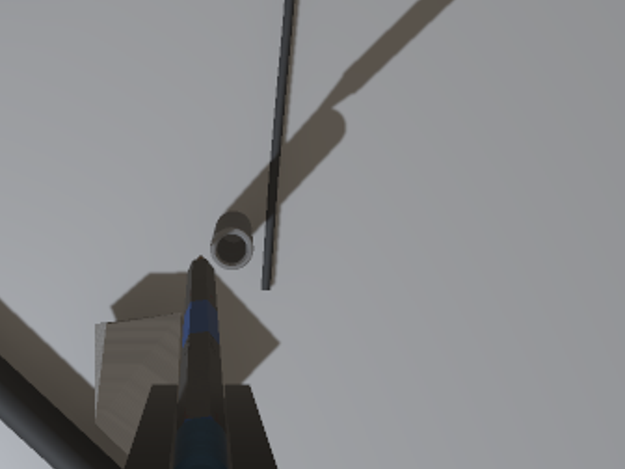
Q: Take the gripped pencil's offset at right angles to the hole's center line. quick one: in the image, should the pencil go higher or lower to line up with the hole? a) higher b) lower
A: a

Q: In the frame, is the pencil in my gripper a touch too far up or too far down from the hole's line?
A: down

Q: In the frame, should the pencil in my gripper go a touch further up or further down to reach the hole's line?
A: up

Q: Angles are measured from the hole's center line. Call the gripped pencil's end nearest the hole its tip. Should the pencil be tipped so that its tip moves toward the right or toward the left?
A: Its tip should move toward the right.

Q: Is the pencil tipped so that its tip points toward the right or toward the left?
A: Its tip points toward the left.

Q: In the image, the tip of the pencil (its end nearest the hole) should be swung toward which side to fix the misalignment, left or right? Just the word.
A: right

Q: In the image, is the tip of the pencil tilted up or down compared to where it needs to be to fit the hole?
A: up

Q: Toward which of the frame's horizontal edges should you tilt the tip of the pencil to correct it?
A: Toward the bottom edge

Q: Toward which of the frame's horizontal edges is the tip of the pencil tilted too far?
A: Toward the top edge

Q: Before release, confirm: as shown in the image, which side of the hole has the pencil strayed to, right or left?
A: Left
